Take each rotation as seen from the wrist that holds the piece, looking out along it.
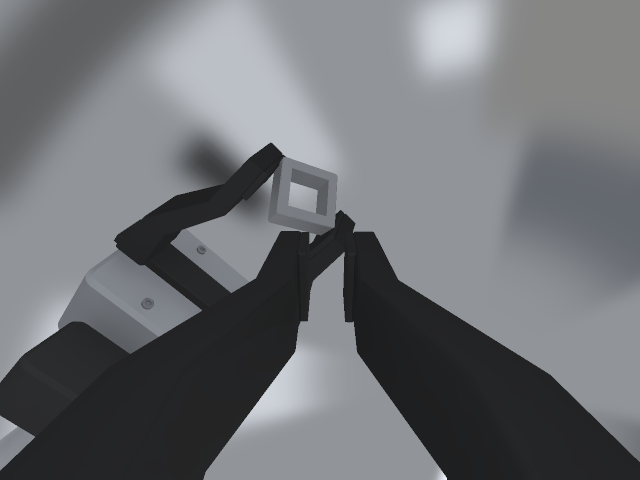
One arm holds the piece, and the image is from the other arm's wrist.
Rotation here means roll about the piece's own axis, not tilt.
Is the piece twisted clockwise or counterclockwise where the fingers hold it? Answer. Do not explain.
clockwise
